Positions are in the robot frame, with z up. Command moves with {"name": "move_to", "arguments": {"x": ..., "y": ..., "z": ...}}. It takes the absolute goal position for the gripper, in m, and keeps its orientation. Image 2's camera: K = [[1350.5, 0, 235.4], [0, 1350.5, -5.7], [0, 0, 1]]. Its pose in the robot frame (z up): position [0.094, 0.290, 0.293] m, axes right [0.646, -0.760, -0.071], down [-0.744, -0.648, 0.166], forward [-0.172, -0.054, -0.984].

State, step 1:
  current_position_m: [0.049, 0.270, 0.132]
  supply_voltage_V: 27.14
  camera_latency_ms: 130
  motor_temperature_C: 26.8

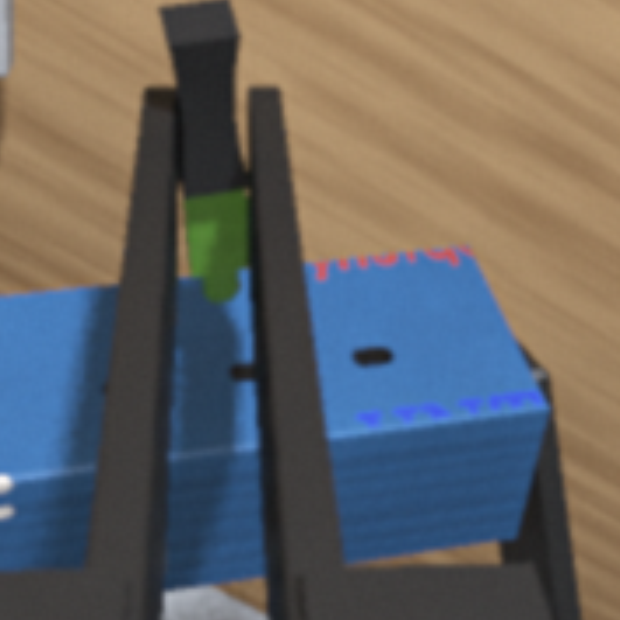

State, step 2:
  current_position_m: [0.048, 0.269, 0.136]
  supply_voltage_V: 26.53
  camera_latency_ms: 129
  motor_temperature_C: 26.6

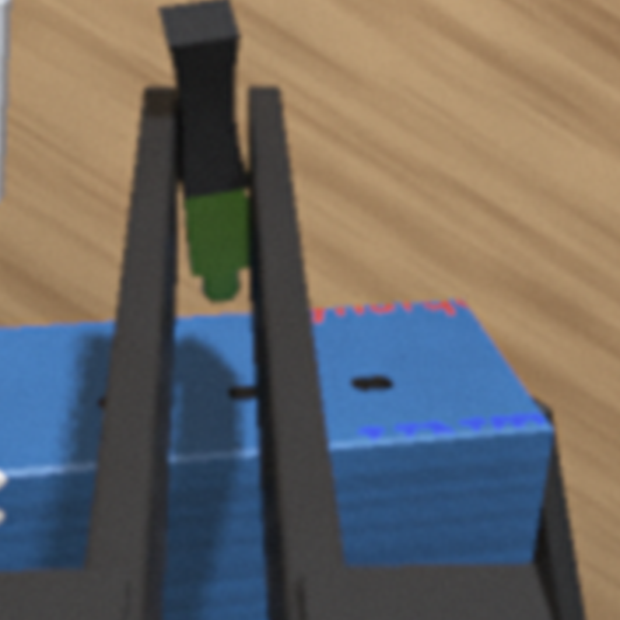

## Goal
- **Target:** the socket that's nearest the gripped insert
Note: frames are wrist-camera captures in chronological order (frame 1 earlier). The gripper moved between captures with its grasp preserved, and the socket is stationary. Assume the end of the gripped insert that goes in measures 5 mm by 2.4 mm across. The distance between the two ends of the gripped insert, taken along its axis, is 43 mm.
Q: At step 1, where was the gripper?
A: [0.049, 0.270, 0.132]
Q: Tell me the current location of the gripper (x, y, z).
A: [0.048, 0.269, 0.136]
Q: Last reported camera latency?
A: 129 ms
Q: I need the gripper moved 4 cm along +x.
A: {"name": "move_to", "arguments": {"x": 0.088, "y": 0.269, "z": 0.136}}
